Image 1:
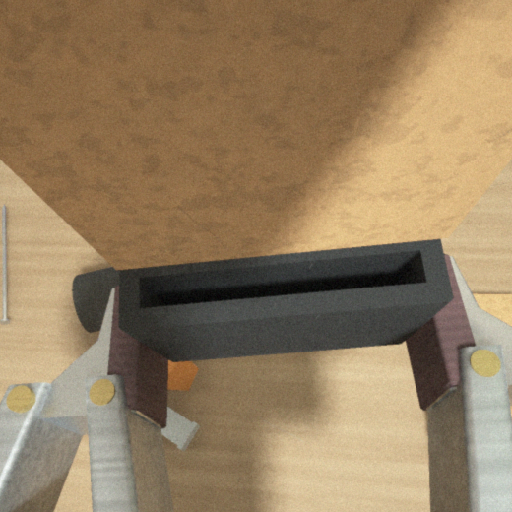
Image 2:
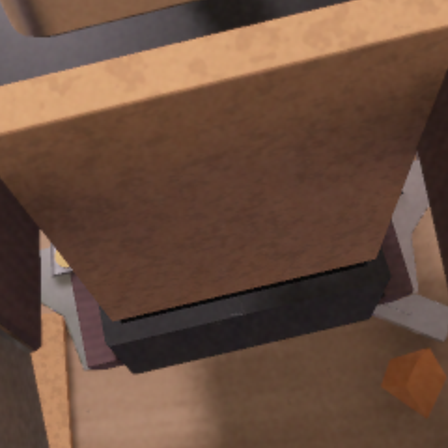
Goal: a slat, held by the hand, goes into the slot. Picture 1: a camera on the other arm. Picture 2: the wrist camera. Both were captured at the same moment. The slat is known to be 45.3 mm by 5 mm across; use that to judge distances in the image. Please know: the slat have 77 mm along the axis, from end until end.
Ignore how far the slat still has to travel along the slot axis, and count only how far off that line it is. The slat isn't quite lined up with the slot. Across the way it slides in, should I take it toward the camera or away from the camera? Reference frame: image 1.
toward

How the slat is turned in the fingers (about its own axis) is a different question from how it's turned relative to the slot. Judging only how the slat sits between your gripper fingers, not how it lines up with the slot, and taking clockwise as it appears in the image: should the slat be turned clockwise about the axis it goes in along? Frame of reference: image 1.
Yes
